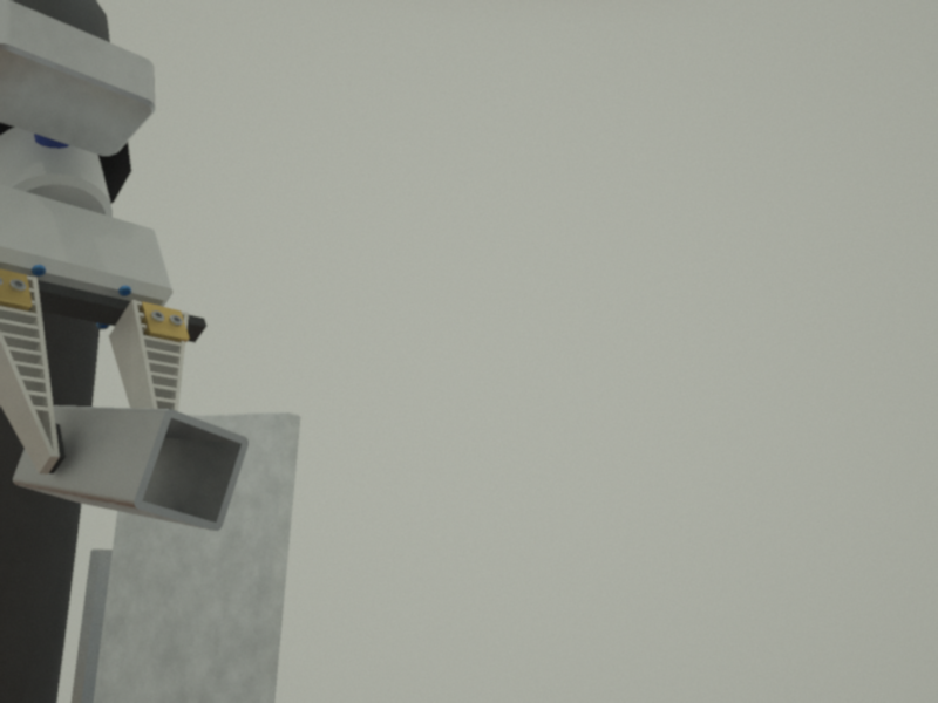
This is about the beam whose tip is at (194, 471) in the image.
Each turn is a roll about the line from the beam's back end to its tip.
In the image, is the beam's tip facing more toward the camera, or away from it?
toward

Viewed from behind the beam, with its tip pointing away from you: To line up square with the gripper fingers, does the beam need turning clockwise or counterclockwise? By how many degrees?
11 degrees clockwise

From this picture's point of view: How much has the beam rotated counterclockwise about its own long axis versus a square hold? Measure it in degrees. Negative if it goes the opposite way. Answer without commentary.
-11
